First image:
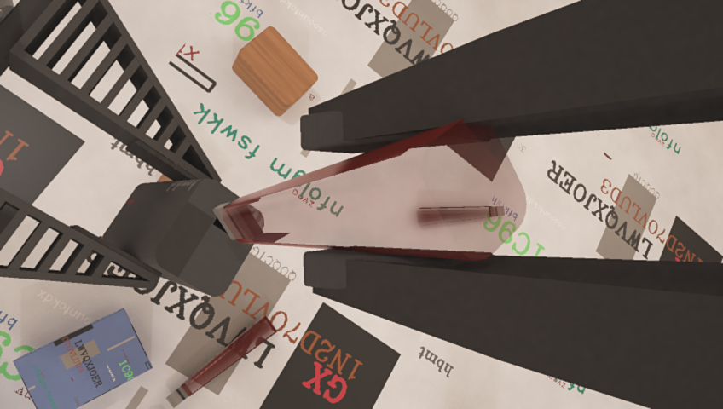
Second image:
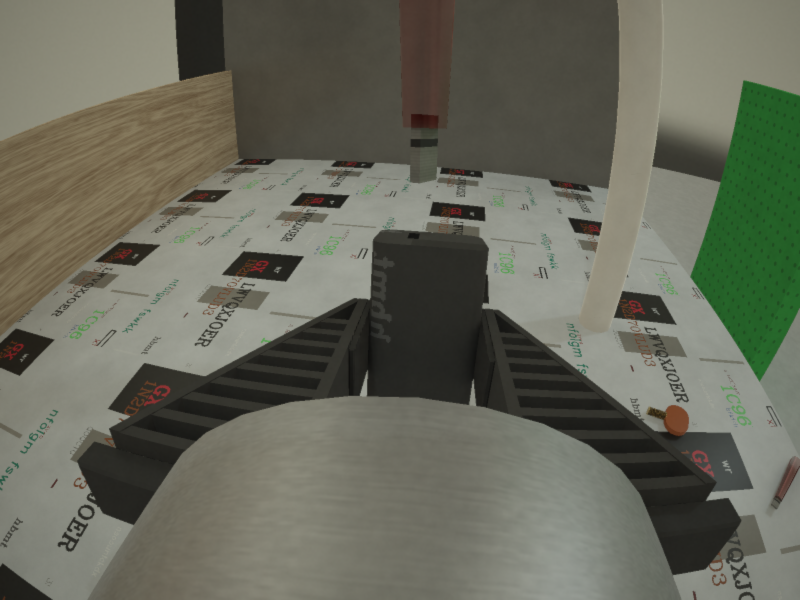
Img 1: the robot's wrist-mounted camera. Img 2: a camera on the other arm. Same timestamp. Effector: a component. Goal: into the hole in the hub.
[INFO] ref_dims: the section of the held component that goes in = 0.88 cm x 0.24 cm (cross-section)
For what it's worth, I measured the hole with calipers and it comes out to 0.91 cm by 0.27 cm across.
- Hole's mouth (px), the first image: (229, 228)
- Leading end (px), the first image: (225, 222)
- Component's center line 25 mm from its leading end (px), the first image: (266, 216)
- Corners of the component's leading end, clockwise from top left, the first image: (212, 210), (220, 205), (238, 233), (231, 238)
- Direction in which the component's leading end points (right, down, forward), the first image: [-0.54, 0.07, 0.84]
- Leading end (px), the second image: (423, 181)
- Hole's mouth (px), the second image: (413, 235)
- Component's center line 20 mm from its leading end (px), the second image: (425, 93)
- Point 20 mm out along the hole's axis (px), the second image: (419, 155)
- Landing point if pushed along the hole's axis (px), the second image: (419, 240)
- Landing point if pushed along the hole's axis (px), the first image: (204, 220)
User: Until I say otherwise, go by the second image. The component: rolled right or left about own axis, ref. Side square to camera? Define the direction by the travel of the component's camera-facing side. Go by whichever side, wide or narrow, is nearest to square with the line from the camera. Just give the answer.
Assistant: Left
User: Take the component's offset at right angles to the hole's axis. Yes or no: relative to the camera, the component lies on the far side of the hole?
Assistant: No
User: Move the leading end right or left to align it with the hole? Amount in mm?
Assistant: 1.5 mm left
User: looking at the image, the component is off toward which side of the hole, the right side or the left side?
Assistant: the right side
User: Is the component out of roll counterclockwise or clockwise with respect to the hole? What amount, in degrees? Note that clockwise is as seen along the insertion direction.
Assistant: 25 degrees clockwise
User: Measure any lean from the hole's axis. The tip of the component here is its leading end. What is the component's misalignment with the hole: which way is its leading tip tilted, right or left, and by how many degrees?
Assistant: Right, 2 degrees
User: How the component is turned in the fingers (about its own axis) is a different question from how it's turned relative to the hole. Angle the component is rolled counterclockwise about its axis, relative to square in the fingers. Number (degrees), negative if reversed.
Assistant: 31
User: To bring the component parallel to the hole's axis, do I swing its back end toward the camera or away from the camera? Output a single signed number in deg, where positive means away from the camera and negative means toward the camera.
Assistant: 6
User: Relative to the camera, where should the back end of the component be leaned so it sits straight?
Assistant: Away from the camera
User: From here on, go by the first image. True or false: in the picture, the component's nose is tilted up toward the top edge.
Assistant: False
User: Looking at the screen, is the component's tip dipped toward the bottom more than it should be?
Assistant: Yes
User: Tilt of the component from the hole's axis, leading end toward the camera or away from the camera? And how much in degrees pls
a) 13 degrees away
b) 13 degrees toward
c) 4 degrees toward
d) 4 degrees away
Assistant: d
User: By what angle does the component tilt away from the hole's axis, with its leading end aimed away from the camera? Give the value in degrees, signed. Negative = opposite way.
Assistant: 4
